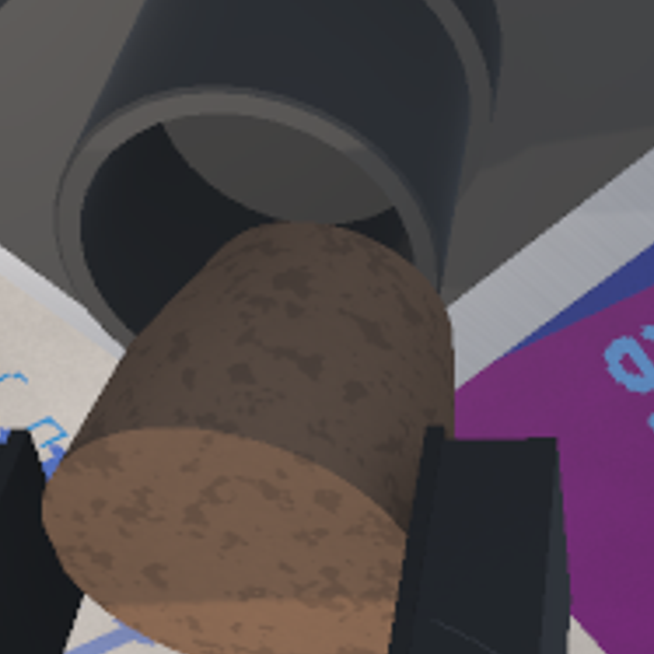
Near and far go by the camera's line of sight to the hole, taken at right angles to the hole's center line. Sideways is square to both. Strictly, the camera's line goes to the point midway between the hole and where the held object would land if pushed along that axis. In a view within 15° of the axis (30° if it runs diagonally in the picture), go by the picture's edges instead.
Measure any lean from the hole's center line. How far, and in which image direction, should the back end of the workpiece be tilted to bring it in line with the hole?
5° to the right

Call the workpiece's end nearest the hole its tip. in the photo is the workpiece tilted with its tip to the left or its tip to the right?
right

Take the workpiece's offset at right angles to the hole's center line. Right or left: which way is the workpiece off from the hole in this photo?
It's off to the right.

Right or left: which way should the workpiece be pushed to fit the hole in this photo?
It should be pushed to the left.

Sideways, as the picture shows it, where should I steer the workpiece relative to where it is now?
Further left

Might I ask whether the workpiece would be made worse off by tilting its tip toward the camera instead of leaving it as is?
Yes

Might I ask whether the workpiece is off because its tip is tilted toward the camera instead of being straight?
Yes
